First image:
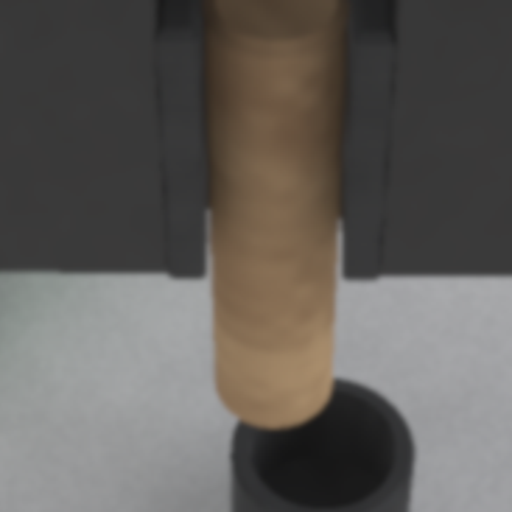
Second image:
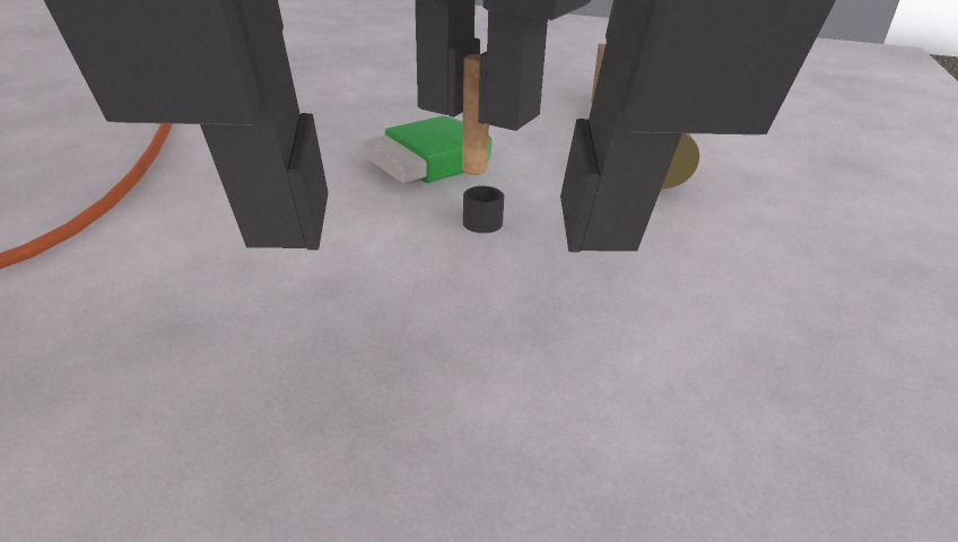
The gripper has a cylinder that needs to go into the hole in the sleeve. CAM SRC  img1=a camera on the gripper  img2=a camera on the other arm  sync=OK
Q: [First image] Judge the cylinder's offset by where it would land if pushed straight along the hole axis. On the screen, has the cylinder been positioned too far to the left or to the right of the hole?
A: It has been positioned too far to the left.
